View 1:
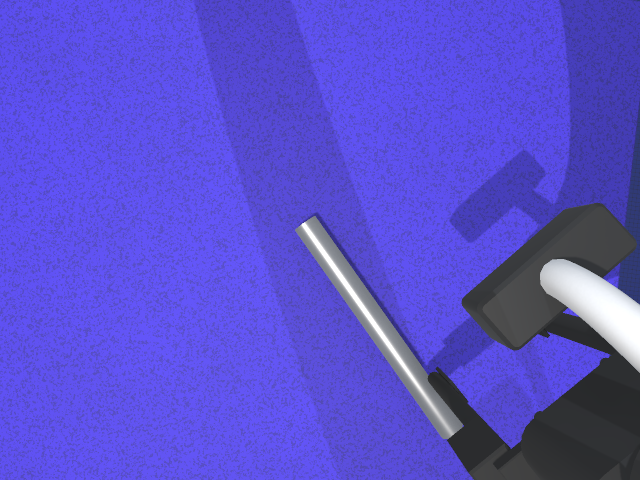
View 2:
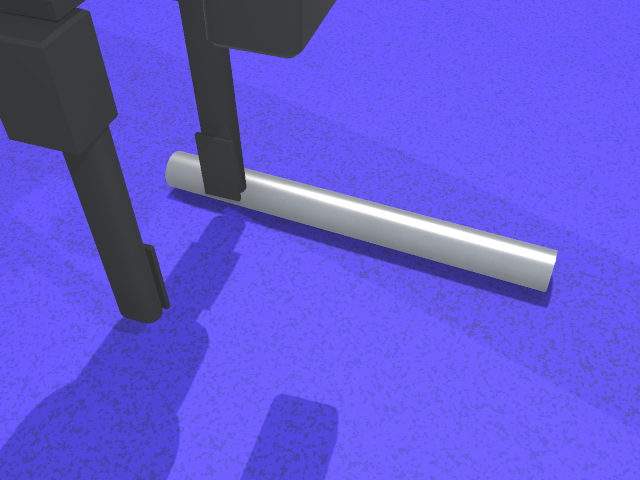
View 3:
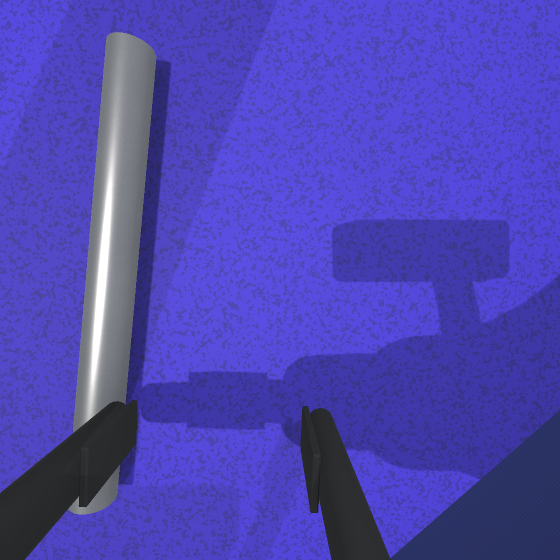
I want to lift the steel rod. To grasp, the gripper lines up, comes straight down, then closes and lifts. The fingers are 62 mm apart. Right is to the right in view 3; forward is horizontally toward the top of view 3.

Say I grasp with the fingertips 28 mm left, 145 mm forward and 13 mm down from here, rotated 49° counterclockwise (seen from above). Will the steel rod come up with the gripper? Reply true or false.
false
